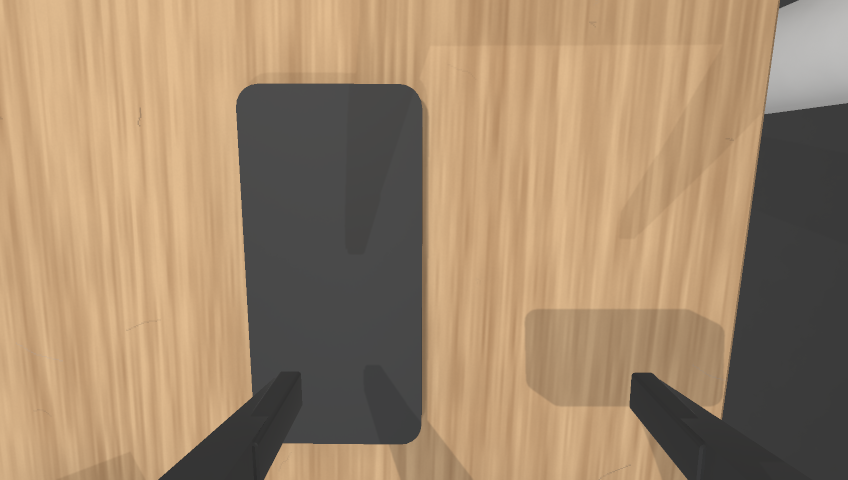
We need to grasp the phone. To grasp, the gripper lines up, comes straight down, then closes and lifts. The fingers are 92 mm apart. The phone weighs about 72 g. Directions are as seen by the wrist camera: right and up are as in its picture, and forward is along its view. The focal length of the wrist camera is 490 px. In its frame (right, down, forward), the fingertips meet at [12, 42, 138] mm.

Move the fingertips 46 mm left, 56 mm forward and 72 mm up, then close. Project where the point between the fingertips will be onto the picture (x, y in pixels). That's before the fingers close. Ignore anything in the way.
[336, 164]

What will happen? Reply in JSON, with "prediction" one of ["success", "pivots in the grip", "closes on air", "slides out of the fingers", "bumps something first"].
{"prediction": "success"}

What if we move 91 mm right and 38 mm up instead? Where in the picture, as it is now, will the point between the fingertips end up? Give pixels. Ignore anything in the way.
[788, 252]
